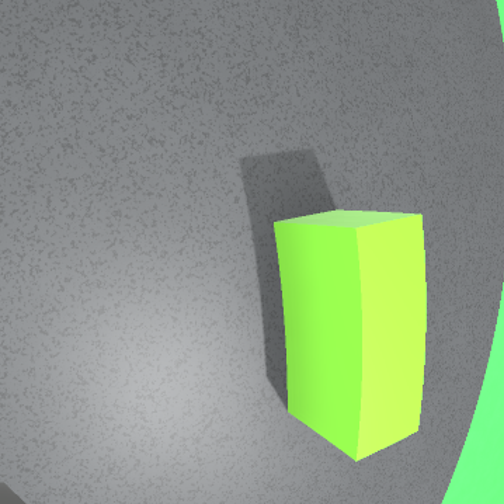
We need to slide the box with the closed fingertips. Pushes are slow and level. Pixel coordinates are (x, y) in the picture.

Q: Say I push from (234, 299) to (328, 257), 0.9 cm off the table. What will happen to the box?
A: It slides, and turns clockwise by about 30° (seen from above).
